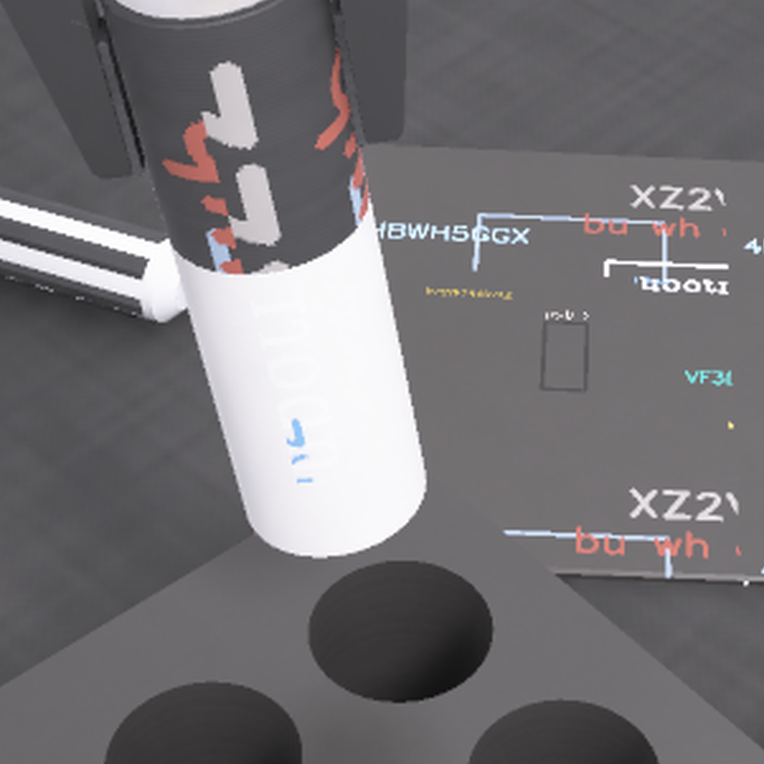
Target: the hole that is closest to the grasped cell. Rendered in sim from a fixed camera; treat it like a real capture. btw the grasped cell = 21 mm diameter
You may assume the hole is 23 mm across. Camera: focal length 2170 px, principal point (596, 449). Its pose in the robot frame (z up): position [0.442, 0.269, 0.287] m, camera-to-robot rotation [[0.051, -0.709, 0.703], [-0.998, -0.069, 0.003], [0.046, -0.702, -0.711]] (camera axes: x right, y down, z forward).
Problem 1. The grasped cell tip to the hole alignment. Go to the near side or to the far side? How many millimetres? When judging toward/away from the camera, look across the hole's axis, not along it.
1 mm to the far side

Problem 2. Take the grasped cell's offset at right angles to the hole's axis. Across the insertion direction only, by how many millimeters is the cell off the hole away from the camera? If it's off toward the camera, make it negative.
-1 mm

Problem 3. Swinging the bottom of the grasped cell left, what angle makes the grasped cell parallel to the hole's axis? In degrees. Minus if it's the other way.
+8

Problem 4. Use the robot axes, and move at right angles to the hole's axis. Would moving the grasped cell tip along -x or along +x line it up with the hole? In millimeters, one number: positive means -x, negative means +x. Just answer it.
-2

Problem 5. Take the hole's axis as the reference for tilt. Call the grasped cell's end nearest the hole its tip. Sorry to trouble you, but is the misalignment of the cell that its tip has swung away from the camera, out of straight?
No

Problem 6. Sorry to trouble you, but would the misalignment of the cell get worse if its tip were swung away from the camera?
No

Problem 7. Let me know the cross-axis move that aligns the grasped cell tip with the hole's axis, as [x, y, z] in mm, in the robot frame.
[1.7, -6.8, 0.0]

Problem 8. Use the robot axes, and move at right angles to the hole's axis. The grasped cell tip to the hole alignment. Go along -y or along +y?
-y

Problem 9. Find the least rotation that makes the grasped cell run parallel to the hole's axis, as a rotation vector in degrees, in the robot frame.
[8, -1, 0]

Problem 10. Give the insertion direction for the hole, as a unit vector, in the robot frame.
[0.00, 0.00, -1.00]
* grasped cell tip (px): (336, 493)
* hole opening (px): (400, 629)
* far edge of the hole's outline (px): (397, 560)
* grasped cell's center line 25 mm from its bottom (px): (296, 328)
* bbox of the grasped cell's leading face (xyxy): [246, 430, 426, 559]
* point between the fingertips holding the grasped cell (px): (250, 147)
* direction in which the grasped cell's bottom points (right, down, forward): [0.09, 0.72, 0.69]

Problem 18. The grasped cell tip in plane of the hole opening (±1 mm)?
no
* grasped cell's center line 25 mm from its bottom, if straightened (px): (327, 332)
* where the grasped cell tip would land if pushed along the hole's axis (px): (344, 636)
